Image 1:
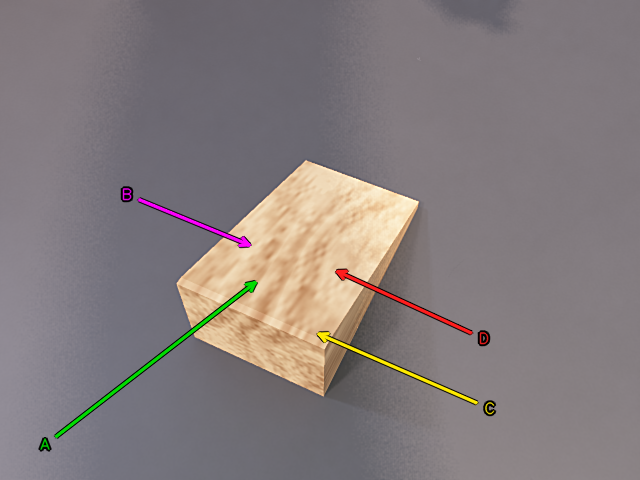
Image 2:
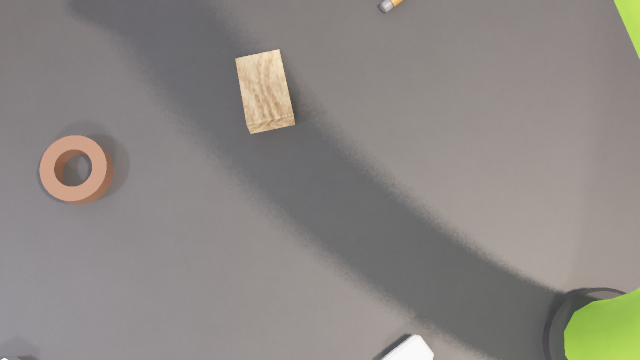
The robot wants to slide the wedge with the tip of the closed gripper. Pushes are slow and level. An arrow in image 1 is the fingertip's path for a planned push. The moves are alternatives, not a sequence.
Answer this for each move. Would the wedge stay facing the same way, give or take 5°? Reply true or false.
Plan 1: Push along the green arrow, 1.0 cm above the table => false
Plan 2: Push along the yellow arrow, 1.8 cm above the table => false
